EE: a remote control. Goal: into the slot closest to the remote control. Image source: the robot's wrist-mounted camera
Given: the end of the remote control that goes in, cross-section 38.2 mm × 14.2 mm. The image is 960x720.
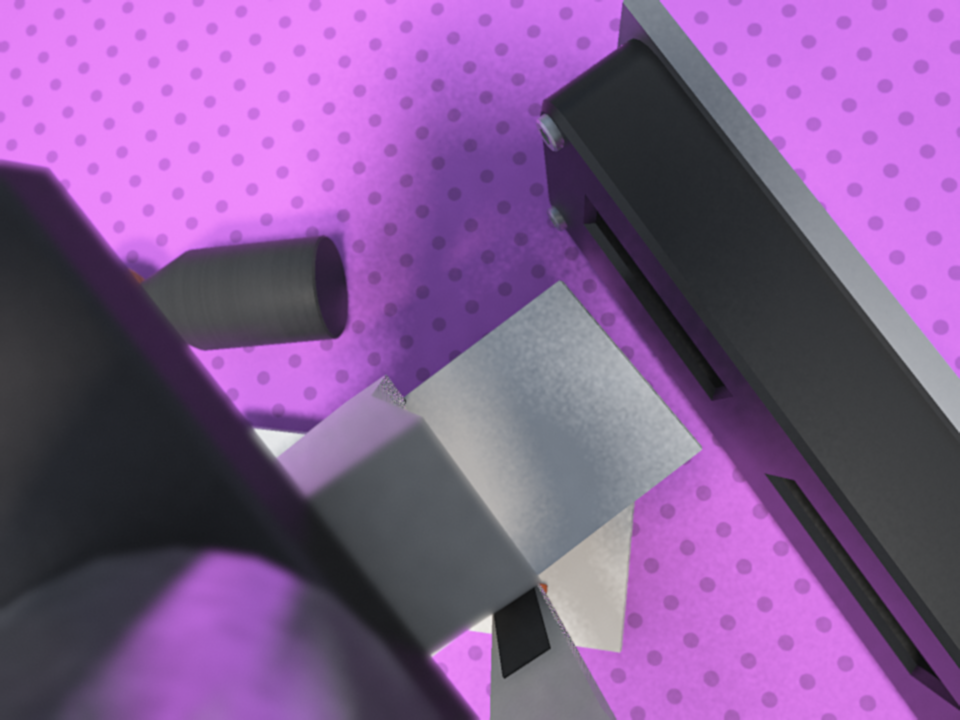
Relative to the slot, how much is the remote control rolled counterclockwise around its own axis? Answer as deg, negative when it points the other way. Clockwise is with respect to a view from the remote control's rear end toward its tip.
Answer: 7
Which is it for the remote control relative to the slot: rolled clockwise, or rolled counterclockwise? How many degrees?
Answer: 7 degrees counterclockwise
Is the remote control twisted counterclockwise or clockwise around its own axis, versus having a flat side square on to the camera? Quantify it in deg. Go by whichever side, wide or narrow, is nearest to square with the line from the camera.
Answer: 8 degrees counterclockwise
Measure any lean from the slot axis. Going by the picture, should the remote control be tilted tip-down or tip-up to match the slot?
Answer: tip-down
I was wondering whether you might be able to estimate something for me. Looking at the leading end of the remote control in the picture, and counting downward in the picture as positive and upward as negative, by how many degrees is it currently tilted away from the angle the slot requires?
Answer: -3°
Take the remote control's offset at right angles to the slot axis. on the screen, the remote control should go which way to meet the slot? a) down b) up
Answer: b
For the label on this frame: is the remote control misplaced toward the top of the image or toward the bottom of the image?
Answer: Bottom
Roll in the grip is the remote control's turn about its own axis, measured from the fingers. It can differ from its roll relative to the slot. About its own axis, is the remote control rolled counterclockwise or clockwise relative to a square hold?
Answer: counterclockwise
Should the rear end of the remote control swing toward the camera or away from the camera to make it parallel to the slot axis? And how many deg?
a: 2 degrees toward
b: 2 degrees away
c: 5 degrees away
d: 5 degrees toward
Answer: c
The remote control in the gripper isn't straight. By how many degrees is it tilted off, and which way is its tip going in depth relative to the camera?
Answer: 5°, tip away from the camera
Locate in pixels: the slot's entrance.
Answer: (651, 302)
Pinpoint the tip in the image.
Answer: (627, 369)
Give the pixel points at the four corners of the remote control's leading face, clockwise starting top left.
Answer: (563, 281), (701, 446), (690, 455), (564, 304)
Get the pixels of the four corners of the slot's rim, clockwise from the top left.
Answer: (590, 204), (725, 388), (708, 393), (588, 228)
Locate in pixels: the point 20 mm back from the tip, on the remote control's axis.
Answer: (540, 435)
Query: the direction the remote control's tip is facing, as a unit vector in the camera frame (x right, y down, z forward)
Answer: [0.80, -0.60, 0.03]
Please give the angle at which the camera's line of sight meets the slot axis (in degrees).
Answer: 79
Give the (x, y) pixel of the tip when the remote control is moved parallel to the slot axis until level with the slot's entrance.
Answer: (675, 336)
